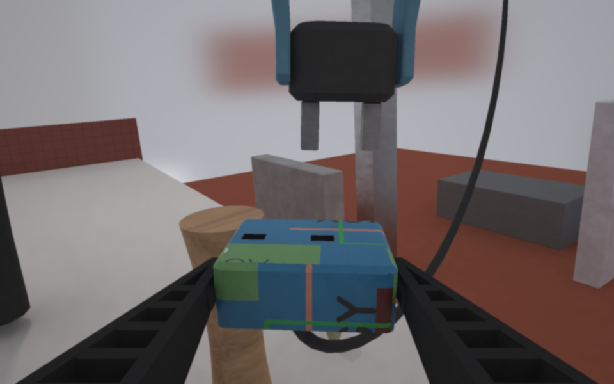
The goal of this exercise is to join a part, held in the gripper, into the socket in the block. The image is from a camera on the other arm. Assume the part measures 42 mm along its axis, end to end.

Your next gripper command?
Twist the part 7 degrees clockwise, as seen from its back end. Shift the part 17.4 mm left and 24.9 mm towards the camera. Then guide it straight in.
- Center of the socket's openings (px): (288, 237)
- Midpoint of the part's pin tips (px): (339, 150)
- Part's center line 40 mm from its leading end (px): (343, 33)
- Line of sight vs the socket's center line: 69 degrees
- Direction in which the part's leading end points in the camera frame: [-0.02, 0.97, 0.24]
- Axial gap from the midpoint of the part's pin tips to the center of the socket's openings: 24.3 mm
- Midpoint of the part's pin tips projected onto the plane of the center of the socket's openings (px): (338, 213)
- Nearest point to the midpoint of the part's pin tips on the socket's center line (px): (286, 162)
